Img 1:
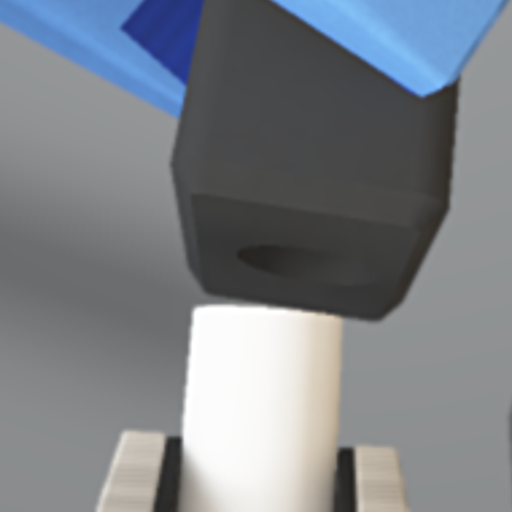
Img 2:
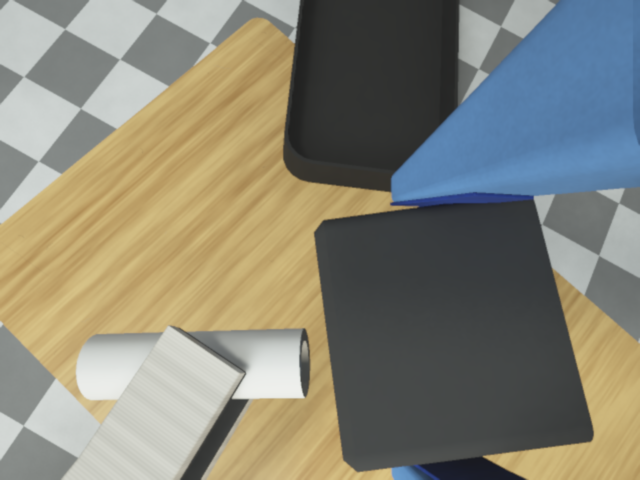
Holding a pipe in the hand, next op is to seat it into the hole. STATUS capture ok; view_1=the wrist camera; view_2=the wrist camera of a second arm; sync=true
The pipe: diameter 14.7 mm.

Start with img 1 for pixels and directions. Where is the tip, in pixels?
[268, 314]
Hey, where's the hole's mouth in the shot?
[308, 266]
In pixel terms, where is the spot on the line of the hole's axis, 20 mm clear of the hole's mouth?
[276, 489]
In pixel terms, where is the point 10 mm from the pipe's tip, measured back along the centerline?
[260, 429]
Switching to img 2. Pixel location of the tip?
[305, 362]
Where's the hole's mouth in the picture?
[329, 347]
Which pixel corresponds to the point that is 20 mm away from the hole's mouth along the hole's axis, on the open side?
[241, 358]
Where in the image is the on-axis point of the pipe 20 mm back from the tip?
[216, 364]
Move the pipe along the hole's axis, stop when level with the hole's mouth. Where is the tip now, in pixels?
[330, 359]
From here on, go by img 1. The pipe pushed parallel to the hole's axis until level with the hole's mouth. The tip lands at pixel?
[277, 255]
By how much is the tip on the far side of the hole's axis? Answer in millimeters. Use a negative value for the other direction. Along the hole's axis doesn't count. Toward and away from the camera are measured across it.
-2.6
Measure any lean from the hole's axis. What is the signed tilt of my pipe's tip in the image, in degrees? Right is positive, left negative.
-5°
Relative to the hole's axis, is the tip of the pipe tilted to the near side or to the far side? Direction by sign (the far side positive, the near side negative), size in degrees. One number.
-6
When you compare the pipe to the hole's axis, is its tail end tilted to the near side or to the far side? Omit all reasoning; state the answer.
Far side
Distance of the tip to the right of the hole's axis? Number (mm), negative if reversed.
-3.3
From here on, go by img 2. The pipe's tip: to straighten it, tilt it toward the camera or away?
Away, by 6°.
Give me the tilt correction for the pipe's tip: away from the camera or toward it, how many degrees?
Away from the camera, 6°
